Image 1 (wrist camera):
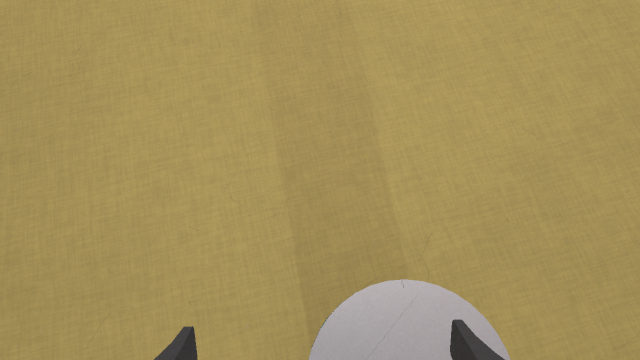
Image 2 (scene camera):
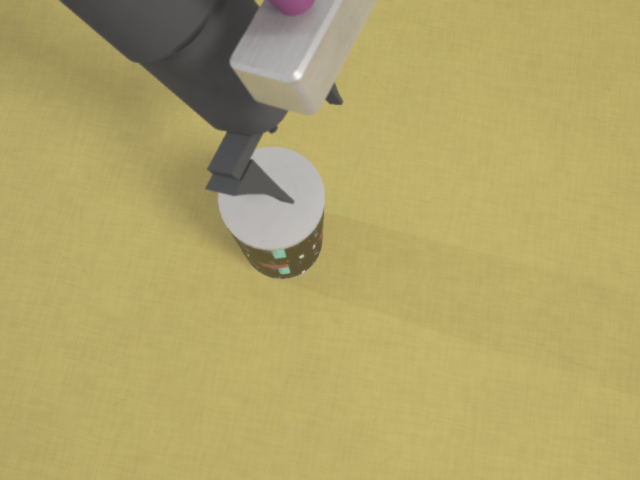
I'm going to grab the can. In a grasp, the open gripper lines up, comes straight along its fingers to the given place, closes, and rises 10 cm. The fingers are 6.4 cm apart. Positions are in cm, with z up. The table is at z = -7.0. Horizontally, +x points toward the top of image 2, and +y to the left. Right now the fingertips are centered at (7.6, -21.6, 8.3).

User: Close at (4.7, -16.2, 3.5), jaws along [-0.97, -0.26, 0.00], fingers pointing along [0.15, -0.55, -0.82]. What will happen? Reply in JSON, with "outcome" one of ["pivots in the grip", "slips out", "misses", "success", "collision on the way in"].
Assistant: {"outcome": "slips out"}
